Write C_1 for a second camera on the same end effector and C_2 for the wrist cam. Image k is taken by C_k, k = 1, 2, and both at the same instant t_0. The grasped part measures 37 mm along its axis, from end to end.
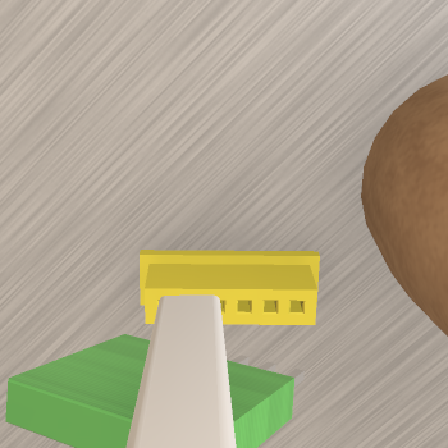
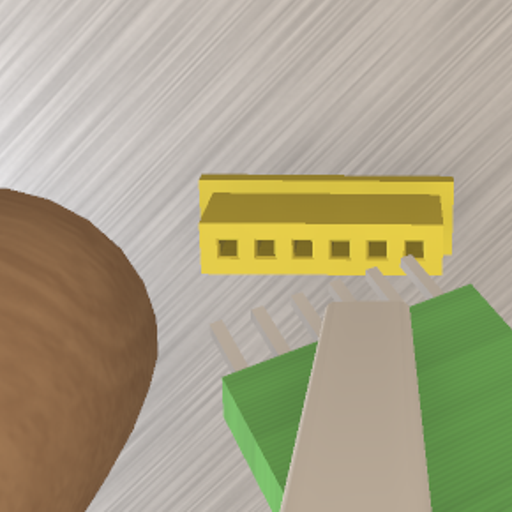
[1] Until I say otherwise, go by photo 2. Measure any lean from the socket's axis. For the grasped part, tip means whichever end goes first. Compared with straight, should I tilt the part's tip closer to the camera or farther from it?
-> Farther from the camera.
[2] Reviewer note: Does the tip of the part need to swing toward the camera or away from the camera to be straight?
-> The tip needs to swing 12° away from the camera.
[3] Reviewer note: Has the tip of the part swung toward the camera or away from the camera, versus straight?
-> The tip has swung 12° toward the camera.
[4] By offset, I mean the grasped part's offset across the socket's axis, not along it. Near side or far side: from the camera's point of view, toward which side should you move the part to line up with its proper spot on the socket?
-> Far side
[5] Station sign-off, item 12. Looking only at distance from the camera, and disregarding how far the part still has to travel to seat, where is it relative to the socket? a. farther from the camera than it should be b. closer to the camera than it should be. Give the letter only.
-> b
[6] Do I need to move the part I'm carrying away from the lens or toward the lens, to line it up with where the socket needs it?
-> I need to move it away from the lens.
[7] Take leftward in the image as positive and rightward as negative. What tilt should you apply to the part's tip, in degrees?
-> -32°
